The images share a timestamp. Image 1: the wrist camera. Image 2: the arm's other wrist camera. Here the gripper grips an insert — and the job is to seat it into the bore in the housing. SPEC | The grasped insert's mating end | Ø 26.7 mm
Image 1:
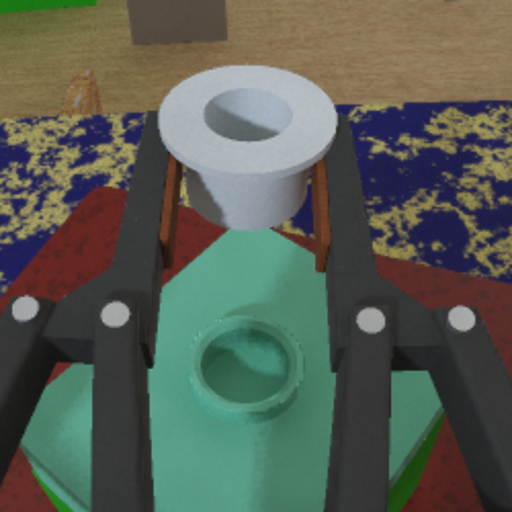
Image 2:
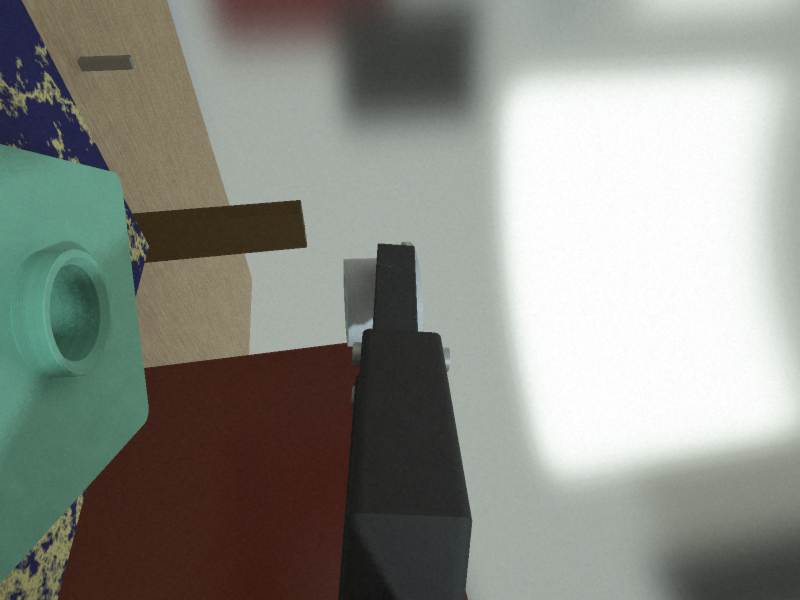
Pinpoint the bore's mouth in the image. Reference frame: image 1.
[245, 361]
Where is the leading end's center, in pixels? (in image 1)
[246, 186]
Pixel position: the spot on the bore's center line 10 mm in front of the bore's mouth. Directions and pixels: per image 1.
[246, 343]
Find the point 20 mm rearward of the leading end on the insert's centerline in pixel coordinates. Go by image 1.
[247, 114]
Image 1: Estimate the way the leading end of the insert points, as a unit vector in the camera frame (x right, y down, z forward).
[-0.02, 0.77, 0.64]
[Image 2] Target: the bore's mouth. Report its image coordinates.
[83, 312]
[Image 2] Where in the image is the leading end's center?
[345, 302]
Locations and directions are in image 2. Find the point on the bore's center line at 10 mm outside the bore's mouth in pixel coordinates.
[121, 311]
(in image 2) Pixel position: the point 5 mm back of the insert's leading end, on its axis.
[362, 302]
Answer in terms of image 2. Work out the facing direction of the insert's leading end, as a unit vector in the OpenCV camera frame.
[-0.99, 0.04, -0.14]
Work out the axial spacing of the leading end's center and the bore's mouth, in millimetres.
74.1 mm
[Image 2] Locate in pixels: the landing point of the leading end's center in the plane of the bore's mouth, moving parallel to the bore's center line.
[80, 313]
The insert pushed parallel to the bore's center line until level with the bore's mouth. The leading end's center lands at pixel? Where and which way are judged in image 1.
[242, 364]
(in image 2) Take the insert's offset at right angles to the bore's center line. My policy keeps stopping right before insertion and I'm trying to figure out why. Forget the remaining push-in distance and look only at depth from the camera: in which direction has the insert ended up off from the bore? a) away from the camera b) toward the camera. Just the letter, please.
b
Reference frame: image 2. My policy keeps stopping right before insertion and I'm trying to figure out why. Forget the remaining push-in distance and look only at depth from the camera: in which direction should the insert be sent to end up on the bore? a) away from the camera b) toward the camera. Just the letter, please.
a
